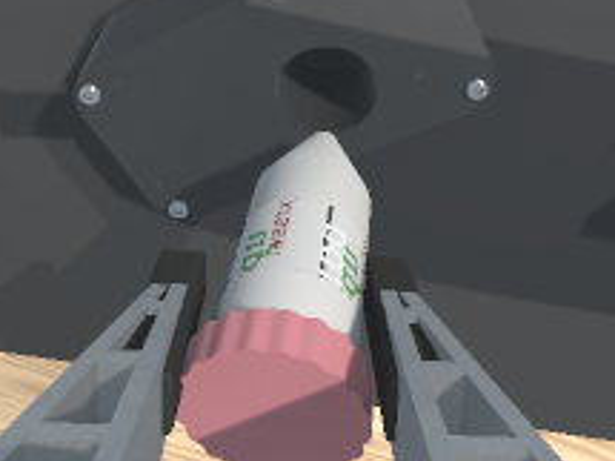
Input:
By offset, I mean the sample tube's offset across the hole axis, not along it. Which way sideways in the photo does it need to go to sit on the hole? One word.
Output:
right
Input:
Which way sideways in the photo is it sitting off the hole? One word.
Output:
left
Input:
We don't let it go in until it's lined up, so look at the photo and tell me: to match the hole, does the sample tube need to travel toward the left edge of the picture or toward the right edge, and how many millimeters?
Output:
Toward the right edge, 1 mm
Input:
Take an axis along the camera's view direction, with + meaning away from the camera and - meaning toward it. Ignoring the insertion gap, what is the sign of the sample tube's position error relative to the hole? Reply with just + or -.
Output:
+
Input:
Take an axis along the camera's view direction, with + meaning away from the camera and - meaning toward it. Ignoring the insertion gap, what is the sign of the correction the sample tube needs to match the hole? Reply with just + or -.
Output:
-
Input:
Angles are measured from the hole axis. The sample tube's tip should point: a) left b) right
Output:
a
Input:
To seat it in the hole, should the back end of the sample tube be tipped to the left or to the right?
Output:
right
